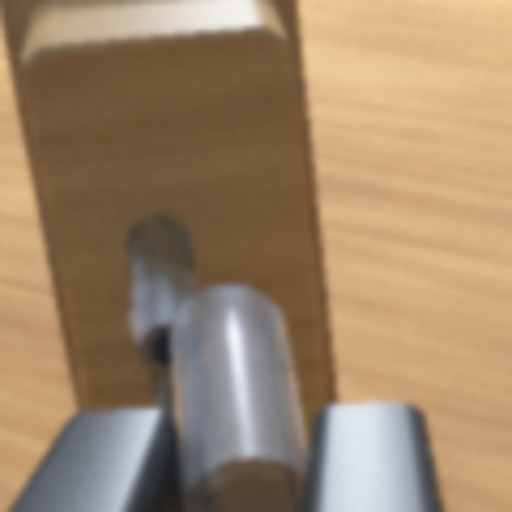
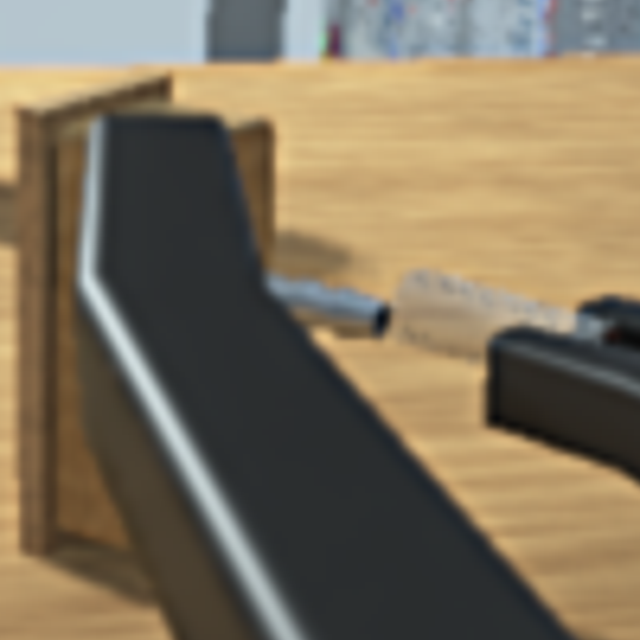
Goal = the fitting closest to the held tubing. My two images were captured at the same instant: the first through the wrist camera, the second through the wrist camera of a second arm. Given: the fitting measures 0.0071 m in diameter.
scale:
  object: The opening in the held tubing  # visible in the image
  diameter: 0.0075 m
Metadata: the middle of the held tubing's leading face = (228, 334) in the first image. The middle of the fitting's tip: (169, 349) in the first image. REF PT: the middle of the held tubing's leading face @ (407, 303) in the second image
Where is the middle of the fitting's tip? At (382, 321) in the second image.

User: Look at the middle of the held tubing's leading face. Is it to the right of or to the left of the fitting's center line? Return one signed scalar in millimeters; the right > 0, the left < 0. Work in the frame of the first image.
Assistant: +5.5

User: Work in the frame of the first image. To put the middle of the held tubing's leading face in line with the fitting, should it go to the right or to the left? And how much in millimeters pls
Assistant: 5.5 mm left

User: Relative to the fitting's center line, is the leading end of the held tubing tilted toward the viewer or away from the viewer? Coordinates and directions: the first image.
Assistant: toward

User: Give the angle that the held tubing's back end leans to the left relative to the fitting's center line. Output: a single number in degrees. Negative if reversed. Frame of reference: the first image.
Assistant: +1

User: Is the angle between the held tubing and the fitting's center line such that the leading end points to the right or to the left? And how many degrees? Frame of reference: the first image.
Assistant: 1° right

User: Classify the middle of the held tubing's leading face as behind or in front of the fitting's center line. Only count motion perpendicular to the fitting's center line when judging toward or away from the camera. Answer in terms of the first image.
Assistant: in front
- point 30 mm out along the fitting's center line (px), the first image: (184, 510)
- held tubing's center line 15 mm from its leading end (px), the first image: (239, 418)
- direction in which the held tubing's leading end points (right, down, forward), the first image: [-0.19, -0.57, 0.80]
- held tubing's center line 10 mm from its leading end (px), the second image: (471, 323)
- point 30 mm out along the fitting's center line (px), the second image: (587, 366)
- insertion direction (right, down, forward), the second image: [-0.85, -0.18, 0.50]
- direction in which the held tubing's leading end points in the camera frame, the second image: [-0.83, -0.26, 0.49]
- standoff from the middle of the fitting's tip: 0.8 mm
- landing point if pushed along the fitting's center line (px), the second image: (402, 302)
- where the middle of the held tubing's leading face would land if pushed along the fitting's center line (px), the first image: (228, 331)
